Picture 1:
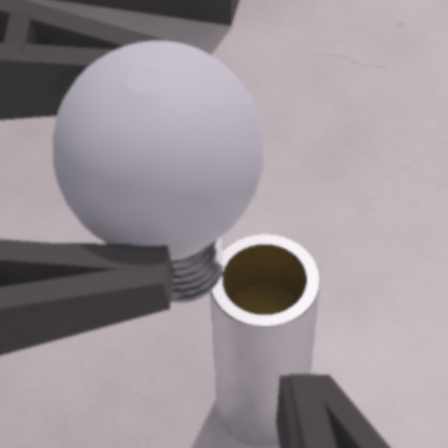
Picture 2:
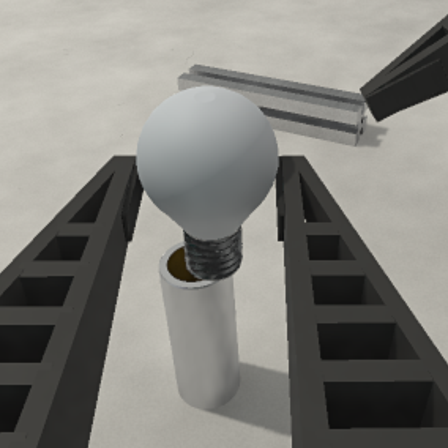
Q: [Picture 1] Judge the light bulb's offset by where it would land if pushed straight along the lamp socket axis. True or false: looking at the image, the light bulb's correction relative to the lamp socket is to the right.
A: True
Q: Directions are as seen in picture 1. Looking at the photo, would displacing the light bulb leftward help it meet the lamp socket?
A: No
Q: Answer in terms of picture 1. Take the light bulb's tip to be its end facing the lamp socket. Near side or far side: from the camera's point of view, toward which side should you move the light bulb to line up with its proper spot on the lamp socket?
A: Far side
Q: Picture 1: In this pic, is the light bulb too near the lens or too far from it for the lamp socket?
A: Too near
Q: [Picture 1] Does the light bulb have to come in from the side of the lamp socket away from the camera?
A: No
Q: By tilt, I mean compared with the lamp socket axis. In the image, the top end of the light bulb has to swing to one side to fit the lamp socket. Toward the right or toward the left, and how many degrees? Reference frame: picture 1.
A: Toward the right, 3°
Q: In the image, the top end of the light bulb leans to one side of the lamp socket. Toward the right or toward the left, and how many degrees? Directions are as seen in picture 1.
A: Toward the left, 3°
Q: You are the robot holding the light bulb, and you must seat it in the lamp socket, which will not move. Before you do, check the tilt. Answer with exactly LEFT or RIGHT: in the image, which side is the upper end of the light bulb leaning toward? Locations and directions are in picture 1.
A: LEFT
